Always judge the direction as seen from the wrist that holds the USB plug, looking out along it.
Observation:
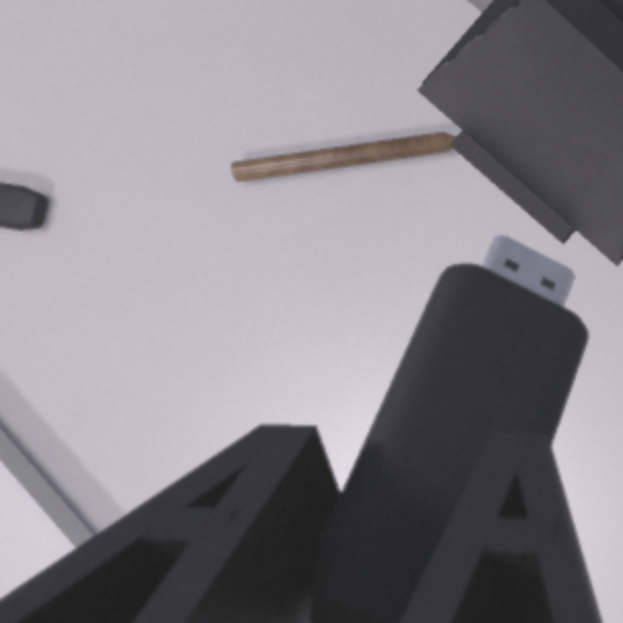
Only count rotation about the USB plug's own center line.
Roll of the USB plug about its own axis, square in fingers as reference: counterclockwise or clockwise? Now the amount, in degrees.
32° clockwise
